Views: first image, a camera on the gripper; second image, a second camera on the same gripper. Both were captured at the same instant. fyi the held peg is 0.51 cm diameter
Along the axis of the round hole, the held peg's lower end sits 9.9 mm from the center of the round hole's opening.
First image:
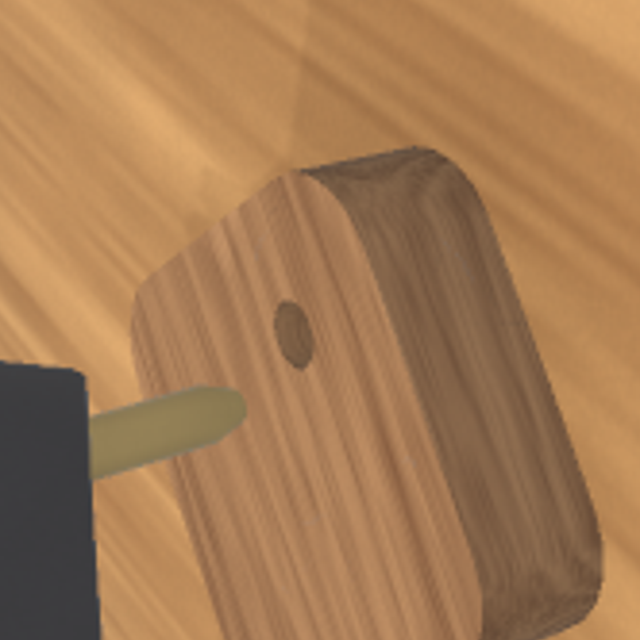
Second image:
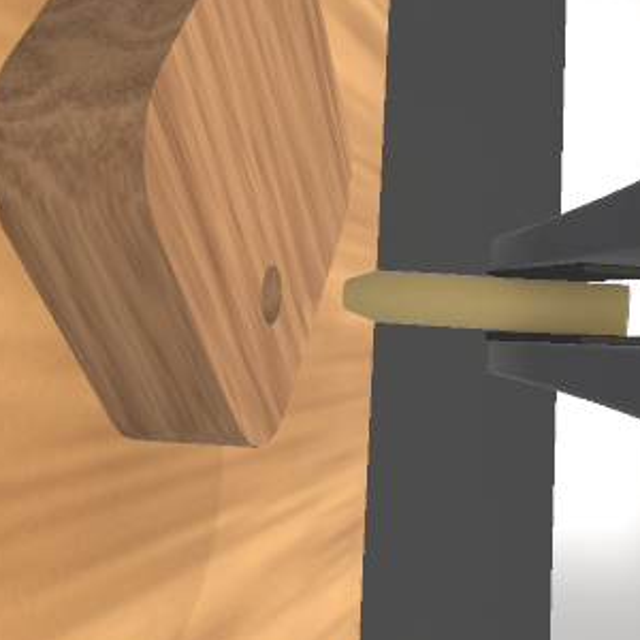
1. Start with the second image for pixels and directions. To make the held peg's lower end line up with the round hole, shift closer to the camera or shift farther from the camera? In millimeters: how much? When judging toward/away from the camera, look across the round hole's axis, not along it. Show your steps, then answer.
The second image: tip at [347, 294], round hole at [271, 295]
The first image: tip at [236, 405], round hole at [293, 334]
Let g be the gap along the axis, d the offset away from the second image's camera, and s the offset downward in the second image
s ≈ -0.4 mm
In the second image it looks 7.2 mm out along the axis: 0.94 g + 0.33 d = 7.2
In the first image it looks 4.5 mm across the axis (down is positive): -0.64 d - 0.77 s = 4.5
Solving: g = 10.0 mm, d = -6.6 mm
=> 6.6 mm farther

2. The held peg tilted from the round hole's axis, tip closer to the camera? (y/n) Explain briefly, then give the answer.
Tip at [347, 294]
20 mm back along its center line: [548, 306]
If it were straight, that would be at [550, 303]
The difference has a component of 0.9 px closer to the camera
At about 0.98 px/mm, that's 0.9 / 0.98 = 0.9 mm
Its tail end leans asin(0.9 / 20) = 3° that way, so its tip points farther from the camera
=> No
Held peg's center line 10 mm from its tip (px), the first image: [133, 436]
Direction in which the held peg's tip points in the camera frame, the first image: [0.84, -0.20, 0.51]
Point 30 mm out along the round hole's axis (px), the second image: [556, 307]
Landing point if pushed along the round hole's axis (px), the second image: [249, 289]
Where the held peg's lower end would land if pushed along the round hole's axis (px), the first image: [334, 378]
